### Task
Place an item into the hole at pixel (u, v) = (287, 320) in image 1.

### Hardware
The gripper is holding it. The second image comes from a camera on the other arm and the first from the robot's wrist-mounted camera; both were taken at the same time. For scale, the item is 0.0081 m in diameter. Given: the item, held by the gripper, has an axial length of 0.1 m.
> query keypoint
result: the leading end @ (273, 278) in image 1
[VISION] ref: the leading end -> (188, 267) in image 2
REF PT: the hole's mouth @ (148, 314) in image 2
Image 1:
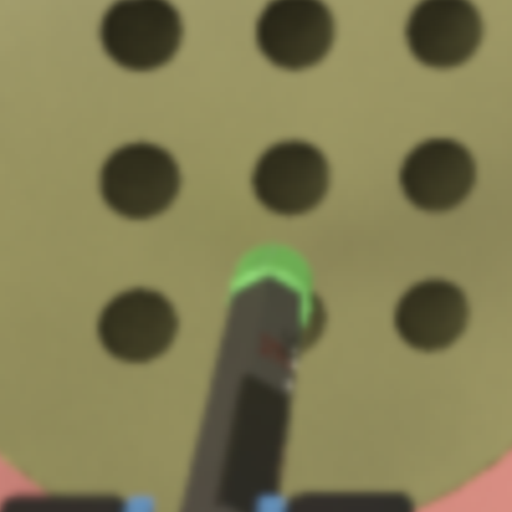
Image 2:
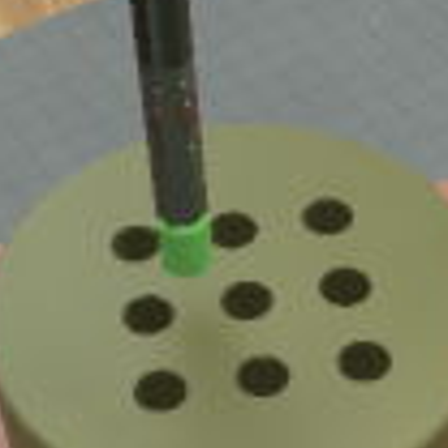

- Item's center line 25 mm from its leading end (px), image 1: (257, 368)
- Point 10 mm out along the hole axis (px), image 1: (300, 354)
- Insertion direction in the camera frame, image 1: [-0.21, -0.19, 0.96]
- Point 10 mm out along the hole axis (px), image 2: (142, 271)
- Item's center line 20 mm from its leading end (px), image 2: (176, 156)
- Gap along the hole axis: 6.8 mm
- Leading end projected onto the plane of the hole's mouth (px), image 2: (190, 296)
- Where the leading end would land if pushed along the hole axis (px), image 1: (265, 257)
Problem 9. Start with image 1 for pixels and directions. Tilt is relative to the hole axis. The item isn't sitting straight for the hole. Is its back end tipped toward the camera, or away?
Toward
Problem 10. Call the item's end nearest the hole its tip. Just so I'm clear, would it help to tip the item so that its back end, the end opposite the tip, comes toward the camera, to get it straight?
No
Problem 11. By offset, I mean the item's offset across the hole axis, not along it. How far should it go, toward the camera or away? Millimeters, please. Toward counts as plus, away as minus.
-7.7 mm
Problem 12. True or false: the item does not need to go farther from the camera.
False
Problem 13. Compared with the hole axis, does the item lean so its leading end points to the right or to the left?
Right
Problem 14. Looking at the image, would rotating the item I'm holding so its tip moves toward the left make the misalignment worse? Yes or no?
No
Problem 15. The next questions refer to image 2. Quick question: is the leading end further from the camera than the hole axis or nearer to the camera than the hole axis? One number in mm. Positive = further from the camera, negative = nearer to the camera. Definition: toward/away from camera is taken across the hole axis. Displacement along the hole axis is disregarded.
+3.0
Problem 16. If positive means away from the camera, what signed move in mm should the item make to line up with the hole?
-3.0 mm
